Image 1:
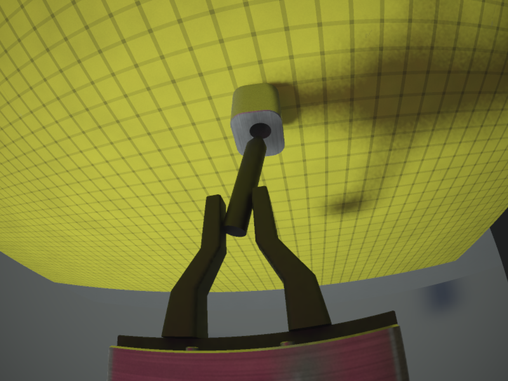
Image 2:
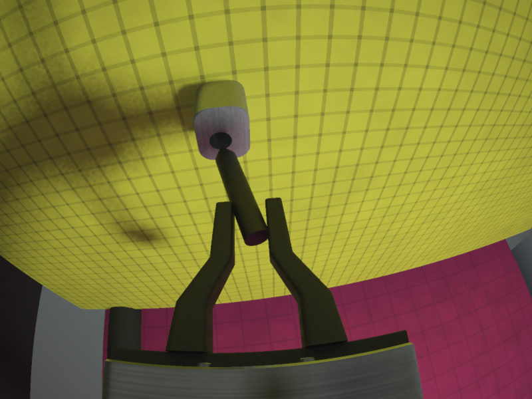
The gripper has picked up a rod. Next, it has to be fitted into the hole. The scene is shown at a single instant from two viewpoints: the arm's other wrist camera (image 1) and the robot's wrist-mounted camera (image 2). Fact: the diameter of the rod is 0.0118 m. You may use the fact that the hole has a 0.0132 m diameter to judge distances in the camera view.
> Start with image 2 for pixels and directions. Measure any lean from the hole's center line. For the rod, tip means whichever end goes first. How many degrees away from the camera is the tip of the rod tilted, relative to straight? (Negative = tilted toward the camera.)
2.0°

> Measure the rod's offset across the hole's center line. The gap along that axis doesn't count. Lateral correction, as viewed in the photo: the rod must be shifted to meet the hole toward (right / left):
Left

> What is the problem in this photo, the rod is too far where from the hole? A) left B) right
B

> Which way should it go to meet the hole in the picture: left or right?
Left

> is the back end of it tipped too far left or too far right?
right

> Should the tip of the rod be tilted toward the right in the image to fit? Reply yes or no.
yes

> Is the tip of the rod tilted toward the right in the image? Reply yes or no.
no
